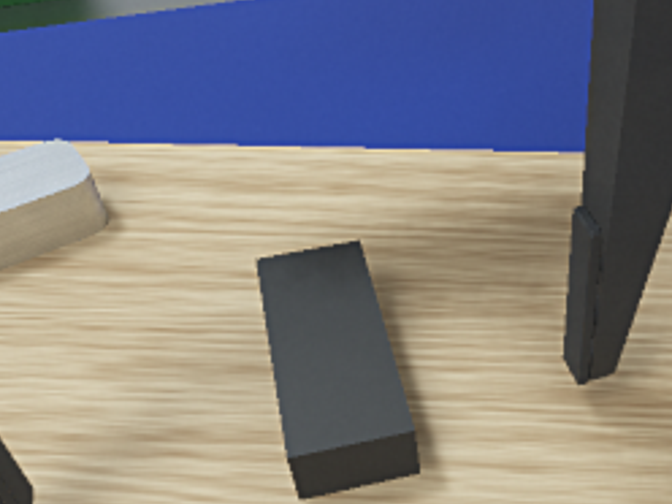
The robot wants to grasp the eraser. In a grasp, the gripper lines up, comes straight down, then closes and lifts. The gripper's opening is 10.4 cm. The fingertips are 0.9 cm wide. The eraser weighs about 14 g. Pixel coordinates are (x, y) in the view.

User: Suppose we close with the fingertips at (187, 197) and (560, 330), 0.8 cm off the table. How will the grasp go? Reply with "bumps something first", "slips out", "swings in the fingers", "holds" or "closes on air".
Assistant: slips out
